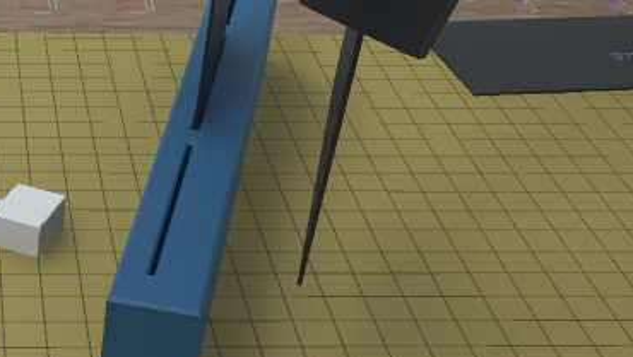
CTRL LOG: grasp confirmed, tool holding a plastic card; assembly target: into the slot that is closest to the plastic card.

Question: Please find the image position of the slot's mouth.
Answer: (172, 202)

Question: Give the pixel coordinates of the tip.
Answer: (318, 175)

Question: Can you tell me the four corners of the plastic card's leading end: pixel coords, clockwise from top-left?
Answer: (334, 80), (338, 80), (302, 280), (297, 279)

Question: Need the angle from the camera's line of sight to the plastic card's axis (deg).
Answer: 39

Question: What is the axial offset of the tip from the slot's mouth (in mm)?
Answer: 11.4

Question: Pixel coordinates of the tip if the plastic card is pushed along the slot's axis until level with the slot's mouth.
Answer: (307, 223)

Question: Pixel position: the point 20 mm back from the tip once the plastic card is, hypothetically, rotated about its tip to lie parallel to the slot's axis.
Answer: (340, 83)

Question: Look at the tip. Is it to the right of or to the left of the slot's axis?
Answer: Right

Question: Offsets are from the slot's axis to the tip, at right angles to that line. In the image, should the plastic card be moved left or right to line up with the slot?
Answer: Left

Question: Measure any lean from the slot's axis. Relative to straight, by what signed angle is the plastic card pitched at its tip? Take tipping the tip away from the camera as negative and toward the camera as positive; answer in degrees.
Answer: -22°

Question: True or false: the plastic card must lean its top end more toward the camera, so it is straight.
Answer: False

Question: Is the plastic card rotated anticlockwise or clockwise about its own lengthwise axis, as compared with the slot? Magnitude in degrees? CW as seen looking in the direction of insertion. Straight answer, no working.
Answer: 1 deg clockwise

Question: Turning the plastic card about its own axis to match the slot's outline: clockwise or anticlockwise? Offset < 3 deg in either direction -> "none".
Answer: none

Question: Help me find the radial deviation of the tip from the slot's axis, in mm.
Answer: 28.2
